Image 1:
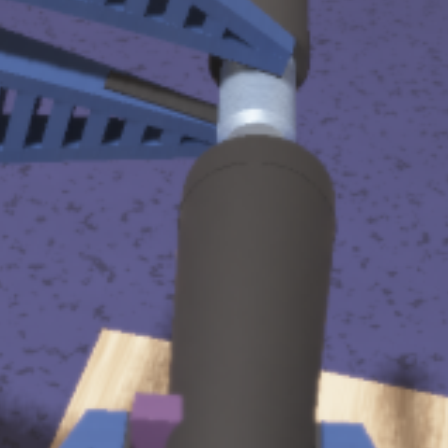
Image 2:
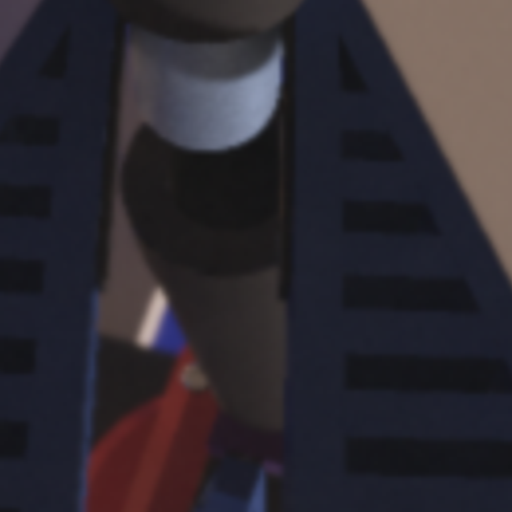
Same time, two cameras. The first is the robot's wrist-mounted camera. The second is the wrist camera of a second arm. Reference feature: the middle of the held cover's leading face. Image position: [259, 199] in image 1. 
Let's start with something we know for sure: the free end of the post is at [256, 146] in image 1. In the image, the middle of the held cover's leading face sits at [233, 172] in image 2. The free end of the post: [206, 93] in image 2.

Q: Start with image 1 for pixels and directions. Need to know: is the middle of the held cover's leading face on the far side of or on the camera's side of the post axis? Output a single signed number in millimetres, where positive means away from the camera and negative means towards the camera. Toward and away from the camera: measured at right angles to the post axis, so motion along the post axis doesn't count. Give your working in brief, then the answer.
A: Image 1: leading end at [259, 199], post at [256, 146]
Image 2: leading end at [233, 172], post at [206, 93]
Let g be the gap along the axis, d the offset away from image 1's camera, and s the offset to the right in image 1
s ≈ 0.7 mm
In image 1 it looks 7.8 mm out along the axis: 0.6 g + 0.8 d = 7.8
In image 2 it looks 2.6 mm across the axis (right is positive): -0.94 d + 0.35 s = 2.6
Solving: g = 16.3 mm, d = -2.5 mm
So: -2.5
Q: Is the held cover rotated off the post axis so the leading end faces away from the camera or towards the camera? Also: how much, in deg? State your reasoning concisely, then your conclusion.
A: If it were straight, the held cover would be seen about 40° from end-on
It's seen about 32° from end-on
Its tail end leans 40 - 32 = 8° towards the camera, so its leading end points away from the camera
So: away, 8 degrees
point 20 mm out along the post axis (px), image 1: [253, 227]
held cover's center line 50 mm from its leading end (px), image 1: [240, 428]
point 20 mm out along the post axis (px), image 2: [207, 186]
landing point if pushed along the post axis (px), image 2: [235, 95]
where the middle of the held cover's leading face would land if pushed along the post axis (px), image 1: [260, 134]
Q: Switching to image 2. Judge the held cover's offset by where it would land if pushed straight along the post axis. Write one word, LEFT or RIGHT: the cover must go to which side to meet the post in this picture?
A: LEFT
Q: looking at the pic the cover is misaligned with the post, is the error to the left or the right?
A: to the right
